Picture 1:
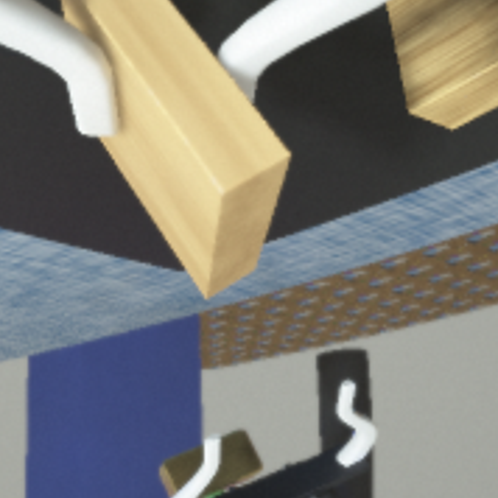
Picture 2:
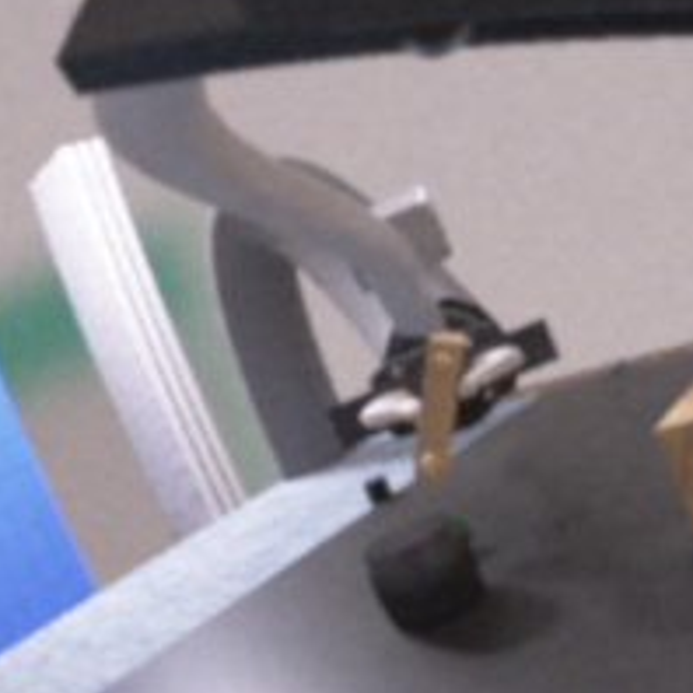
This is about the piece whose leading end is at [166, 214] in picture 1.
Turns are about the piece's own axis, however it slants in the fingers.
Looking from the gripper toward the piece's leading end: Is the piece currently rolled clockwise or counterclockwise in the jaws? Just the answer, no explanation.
counterclockwise

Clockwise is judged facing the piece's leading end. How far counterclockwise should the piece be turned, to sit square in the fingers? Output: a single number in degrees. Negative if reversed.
30

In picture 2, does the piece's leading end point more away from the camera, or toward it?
toward

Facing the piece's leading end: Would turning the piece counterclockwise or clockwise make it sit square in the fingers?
counterclockwise
